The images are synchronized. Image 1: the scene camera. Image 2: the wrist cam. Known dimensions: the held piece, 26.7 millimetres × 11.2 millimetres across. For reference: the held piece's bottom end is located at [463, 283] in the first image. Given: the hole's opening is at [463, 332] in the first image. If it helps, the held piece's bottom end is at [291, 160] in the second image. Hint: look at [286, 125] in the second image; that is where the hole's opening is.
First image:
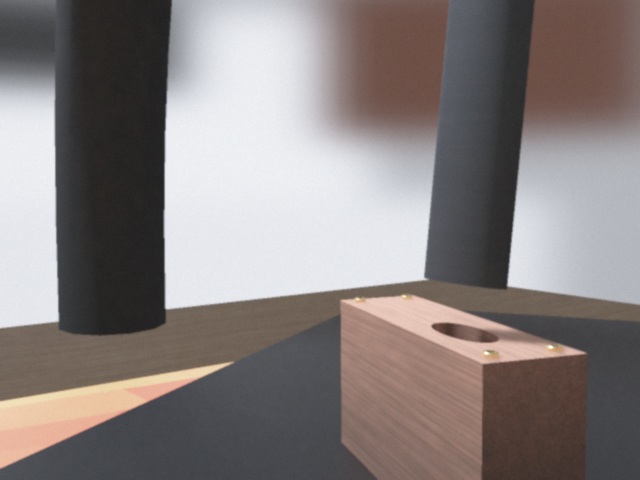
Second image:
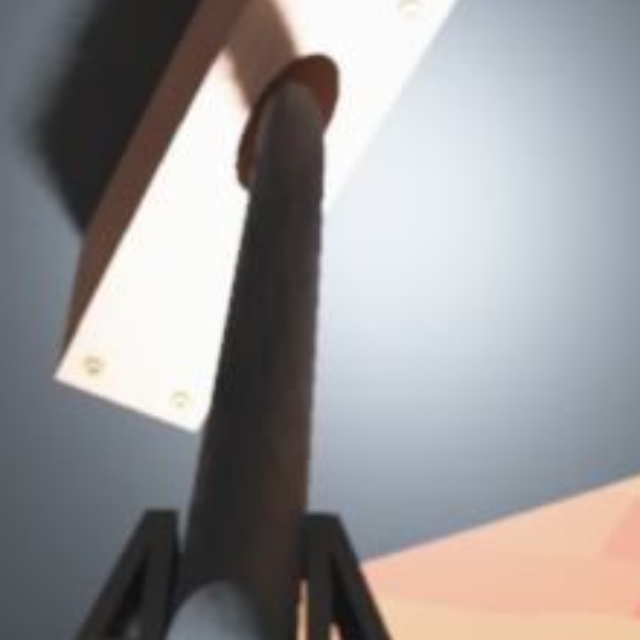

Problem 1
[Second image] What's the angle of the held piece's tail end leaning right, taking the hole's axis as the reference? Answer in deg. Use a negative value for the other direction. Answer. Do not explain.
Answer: -5
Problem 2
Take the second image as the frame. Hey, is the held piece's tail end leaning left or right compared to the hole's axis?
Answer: left
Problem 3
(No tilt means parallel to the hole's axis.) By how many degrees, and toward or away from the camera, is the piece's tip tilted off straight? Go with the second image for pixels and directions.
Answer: 3 degrees, away from the camera.
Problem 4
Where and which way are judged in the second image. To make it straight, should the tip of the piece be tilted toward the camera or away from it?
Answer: The tip should be tilted 3° toward the camera.
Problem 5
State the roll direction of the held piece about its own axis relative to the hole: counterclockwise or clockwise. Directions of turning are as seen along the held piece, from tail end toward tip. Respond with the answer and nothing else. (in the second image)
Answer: counterclockwise
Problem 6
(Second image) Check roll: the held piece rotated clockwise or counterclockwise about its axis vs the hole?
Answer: counterclockwise
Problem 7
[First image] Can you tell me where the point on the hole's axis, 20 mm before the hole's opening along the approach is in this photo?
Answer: [464, 261]
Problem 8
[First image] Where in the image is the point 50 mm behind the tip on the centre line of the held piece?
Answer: [480, 104]
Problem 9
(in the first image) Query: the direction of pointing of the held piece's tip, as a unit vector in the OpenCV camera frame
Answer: [-0.09, 1.00, 0.03]
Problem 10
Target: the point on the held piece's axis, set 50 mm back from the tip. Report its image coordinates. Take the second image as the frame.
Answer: [272, 320]
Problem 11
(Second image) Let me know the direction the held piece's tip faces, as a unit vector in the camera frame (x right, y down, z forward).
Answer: [0.07, -0.58, 0.81]
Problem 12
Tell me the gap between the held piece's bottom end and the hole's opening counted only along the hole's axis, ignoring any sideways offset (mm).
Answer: 13.8 mm
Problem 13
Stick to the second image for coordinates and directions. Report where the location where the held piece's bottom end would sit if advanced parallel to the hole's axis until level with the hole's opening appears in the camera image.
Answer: [287, 125]
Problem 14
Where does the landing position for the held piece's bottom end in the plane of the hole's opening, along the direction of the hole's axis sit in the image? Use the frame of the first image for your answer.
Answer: [463, 332]
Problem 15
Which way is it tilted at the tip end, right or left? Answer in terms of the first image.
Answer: left
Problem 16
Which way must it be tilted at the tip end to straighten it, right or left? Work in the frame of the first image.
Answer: right
